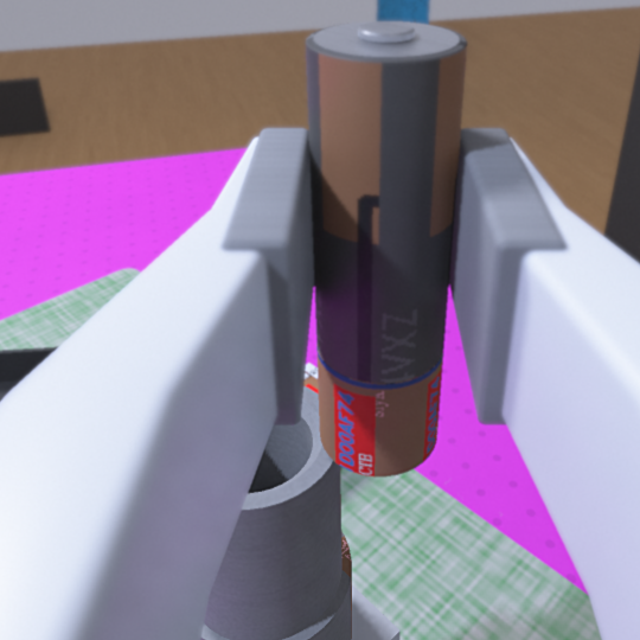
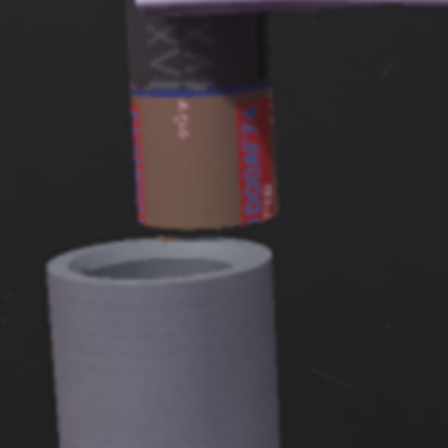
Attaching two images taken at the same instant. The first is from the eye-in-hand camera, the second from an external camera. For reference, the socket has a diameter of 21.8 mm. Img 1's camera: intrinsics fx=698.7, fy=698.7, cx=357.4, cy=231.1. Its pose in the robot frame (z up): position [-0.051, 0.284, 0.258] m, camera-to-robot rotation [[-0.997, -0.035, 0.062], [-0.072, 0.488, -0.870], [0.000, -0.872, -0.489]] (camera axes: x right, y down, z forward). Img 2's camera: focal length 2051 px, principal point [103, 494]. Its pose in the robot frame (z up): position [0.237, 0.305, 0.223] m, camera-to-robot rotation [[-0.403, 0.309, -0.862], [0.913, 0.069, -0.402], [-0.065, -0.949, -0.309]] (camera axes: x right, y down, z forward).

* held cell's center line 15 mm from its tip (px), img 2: [203, 117]

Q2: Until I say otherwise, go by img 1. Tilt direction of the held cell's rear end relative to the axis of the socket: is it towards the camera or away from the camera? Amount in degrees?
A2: 0°
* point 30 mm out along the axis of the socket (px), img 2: [146, 43]
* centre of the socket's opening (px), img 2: [158, 259]
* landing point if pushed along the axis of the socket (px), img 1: [378, 438]
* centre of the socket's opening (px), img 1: [252, 436]
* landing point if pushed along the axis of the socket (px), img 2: [208, 227]
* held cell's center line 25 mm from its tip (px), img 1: [380, 318]

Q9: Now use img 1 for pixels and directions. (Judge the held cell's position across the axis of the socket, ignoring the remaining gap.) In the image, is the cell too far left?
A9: No

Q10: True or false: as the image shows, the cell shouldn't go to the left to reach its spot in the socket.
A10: False
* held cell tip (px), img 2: [208, 217]

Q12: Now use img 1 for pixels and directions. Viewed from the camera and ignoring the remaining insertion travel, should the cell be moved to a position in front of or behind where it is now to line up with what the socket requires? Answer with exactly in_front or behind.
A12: behind
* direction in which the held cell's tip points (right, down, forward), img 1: [0.00, 0.87, 0.49]

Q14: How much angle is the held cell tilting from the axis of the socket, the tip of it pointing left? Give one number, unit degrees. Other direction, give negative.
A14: 0
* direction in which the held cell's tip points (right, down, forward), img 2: [0.07, 0.95, 0.31]
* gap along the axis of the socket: 0.002 m
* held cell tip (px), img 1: [378, 431]
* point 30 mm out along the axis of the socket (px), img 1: [238, 299]
